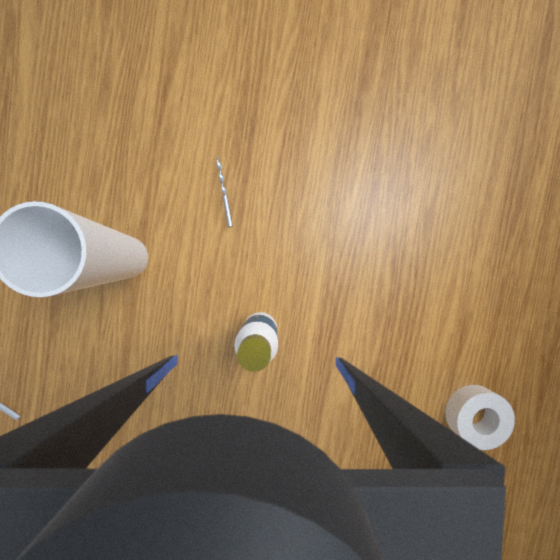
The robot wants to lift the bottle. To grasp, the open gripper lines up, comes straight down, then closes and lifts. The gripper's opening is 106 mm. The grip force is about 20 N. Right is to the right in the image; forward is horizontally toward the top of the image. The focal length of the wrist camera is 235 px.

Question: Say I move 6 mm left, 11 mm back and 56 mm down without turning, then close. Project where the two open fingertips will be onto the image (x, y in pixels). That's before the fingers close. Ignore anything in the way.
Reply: (196, 347) and (312, 349)

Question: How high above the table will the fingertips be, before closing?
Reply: 62 mm

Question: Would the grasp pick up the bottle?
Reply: Yes

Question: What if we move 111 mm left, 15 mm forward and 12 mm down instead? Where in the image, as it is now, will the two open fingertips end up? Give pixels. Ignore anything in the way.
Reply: (24, 333) and (177, 335)

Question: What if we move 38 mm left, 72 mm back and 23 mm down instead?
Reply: (141, 440) and (278, 440)

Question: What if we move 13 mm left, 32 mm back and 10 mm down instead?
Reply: (165, 397) and (313, 399)
